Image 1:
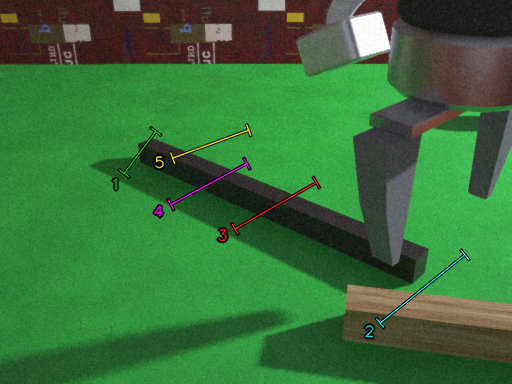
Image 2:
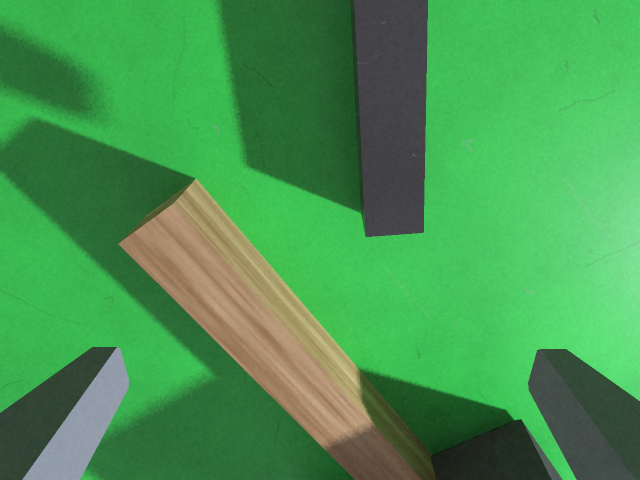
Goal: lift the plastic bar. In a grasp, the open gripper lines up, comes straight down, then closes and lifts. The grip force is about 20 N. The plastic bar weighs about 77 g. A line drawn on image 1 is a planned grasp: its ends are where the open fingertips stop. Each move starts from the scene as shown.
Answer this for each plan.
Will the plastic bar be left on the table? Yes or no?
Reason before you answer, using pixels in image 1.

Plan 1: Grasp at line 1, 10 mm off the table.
Open fingertips: (124, 173) and (155, 131)
Way in: clear.
The fingers overlap it by 9 mm from their tips.
They only catch its edge, so the first finger pushes it aside.
Answer: Yes

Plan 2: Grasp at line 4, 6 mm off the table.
Open fingertips: (170, 204) and (246, 163)
Way in: clear.
The fingers overlap it by 13 mm from their tips.
Width at the pads: 17 mm
Once gripped, the pads press on it head-on.
Weight: about 77 g
Center of mass: (258, 197), 51 mm horizontally from the middle of where it's gripped
The pads can hold that.
Answer: No

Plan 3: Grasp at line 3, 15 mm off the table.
Open fingertips: (234, 228) and (316, 182)
Way in: clear.
The fingers overlap it by 4 mm from their tips.
Width at the pads: 16 mm
Once gripped, the pads press on it head-on.
Weight: about 77 g
Center of mass: (258, 197), 24 mm horizontally from the middle of where it's gripped
The pads can hold that.
Answer: No
